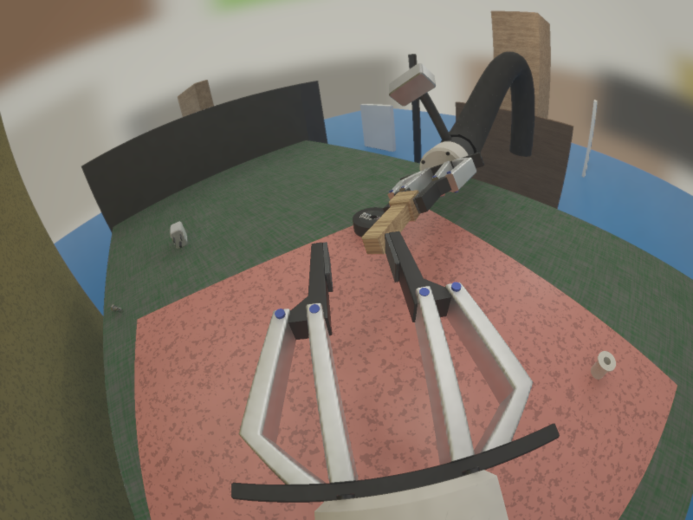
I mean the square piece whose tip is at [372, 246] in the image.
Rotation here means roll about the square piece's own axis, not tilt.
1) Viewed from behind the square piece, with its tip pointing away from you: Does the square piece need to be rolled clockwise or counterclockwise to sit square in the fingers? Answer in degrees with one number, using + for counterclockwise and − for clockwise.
-11
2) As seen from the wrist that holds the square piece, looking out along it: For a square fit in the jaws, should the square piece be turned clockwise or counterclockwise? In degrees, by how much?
clockwise, 11°
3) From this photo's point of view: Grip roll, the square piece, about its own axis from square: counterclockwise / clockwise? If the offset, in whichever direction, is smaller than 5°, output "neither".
clockwise
